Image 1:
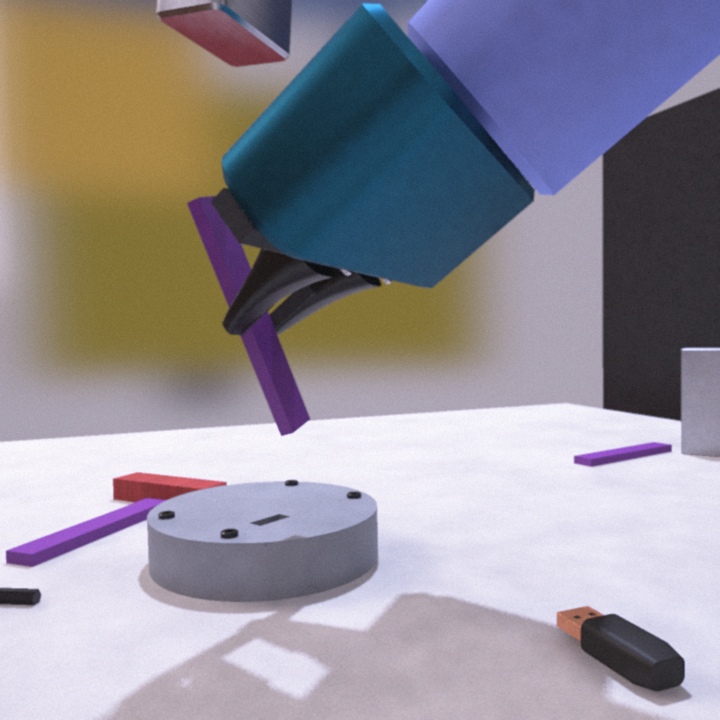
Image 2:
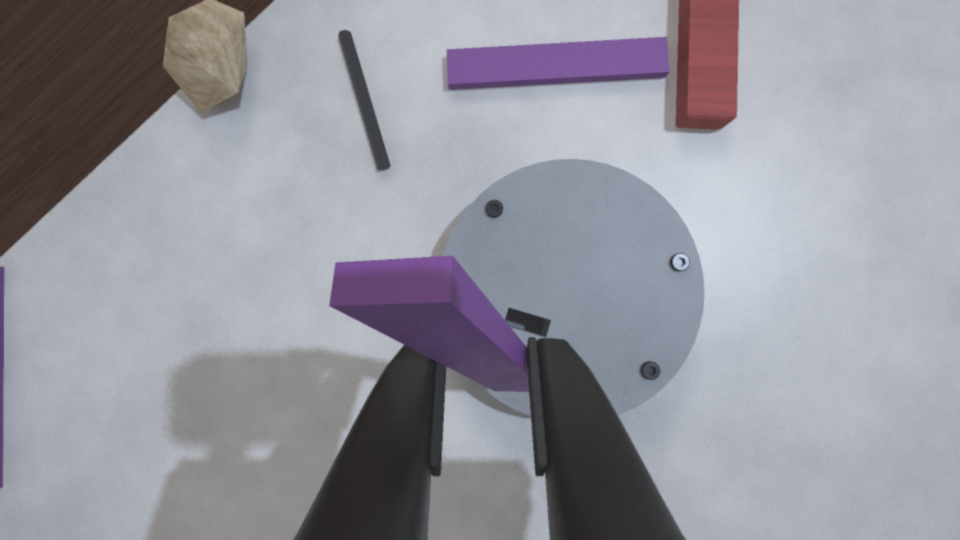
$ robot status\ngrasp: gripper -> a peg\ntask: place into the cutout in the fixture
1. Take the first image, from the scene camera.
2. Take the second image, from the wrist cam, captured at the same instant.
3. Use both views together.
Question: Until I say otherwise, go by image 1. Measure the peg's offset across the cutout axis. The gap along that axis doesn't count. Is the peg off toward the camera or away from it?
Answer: toward

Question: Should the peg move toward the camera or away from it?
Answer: away

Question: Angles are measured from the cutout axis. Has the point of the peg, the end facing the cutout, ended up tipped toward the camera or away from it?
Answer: Away from it

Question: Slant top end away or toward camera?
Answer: away

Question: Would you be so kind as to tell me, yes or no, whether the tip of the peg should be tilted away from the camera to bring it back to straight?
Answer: No

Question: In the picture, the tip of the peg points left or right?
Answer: right

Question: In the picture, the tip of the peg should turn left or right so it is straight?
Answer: left

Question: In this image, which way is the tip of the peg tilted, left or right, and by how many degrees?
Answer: Right, 20 degrees

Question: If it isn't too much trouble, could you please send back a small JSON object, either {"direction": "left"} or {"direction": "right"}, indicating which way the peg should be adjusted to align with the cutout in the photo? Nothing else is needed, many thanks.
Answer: {"direction": "left"}

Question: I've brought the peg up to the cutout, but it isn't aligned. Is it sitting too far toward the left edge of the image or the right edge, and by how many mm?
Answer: The right edge, 10.6 mm

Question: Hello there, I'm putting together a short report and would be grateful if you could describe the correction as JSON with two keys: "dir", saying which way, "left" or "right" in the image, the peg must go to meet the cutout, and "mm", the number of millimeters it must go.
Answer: {"dir": "left", "mm": 10.6}
